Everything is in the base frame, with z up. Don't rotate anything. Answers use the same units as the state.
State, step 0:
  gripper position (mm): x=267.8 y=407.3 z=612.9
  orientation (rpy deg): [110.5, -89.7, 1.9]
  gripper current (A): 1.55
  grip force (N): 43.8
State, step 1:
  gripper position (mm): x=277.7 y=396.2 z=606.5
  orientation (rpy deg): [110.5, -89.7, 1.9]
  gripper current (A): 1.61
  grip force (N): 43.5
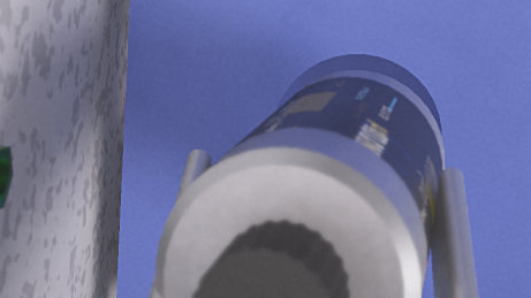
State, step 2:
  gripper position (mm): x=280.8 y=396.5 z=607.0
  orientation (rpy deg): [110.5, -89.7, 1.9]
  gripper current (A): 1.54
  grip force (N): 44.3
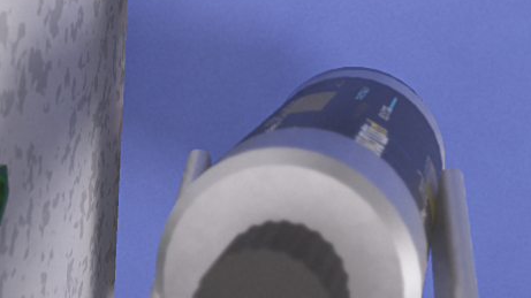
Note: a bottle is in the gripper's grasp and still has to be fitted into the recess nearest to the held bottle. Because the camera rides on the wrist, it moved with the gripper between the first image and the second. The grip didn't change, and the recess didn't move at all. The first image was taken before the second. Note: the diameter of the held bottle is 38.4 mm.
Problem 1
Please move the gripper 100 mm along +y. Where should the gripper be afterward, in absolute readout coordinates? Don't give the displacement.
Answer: x=280.8 y=496.5 z=607.0
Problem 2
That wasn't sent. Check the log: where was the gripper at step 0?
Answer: x=267.8 y=407.3 z=612.9
